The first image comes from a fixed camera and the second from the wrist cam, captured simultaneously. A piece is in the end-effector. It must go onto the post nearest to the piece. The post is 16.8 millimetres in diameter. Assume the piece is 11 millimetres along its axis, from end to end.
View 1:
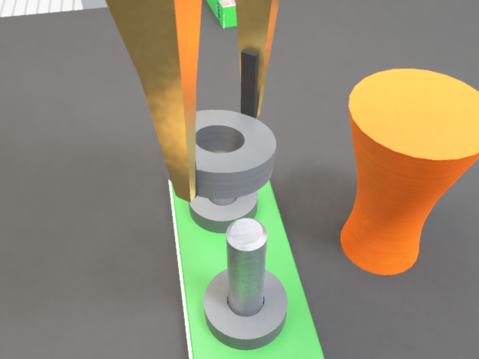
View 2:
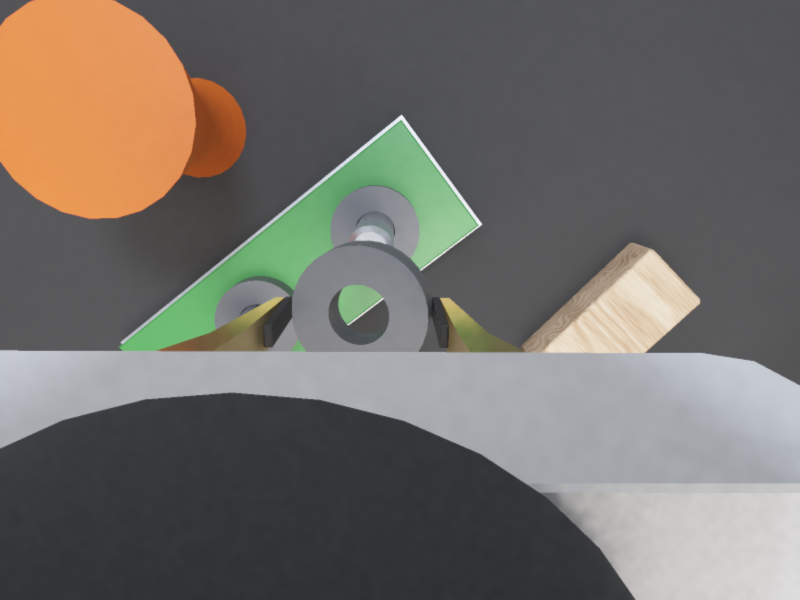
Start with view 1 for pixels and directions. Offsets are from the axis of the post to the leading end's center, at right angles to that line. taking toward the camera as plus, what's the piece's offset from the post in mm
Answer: -6 mm
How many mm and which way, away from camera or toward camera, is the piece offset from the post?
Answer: 6 mm away from the camera.
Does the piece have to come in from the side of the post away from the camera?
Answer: Yes
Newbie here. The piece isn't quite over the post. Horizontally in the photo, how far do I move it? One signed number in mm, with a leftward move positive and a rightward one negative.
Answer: -11 mm
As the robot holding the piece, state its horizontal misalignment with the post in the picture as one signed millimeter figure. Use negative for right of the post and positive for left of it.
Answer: +11 mm
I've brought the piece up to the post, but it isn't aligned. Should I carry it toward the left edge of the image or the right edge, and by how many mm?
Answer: The right edge, 11 mm
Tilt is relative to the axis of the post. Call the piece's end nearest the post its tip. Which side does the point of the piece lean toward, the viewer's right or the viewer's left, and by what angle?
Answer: The viewer's left, 4°
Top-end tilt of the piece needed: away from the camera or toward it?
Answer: The top end needs tilting 8° toward the camera.
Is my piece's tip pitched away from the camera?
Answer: No.
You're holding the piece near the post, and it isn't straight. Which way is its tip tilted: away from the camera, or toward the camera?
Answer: toward
